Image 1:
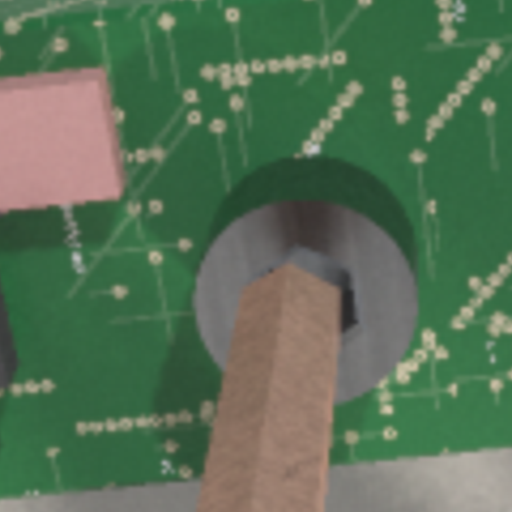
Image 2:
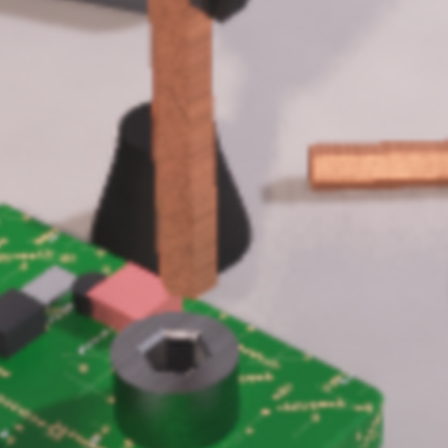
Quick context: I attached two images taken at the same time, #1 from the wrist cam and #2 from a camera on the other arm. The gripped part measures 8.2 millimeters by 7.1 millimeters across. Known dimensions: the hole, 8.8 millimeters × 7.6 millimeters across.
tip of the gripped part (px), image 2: (188, 284)

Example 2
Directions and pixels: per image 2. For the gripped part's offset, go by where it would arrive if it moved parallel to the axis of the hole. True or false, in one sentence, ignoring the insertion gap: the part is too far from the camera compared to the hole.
True, it is too far from the camera.
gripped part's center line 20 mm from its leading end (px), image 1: (274, 429)
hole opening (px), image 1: (306, 306)
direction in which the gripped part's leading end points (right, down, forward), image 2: [0.02, 0.82, 0.57]
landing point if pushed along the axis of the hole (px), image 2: (190, 338)
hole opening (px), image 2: (174, 351)
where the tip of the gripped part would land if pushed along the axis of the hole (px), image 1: (298, 265)
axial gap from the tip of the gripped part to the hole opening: 9 mm

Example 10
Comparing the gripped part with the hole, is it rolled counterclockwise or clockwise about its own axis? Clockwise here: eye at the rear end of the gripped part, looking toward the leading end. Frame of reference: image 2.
clockwise

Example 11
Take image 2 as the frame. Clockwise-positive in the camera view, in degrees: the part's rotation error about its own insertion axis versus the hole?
7°
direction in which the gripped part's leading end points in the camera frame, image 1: [0.00, -0.49, 0.87]
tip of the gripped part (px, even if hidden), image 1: (291, 311)
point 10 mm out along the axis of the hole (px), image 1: (299, 357)
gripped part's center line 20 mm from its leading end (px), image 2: (184, 161)
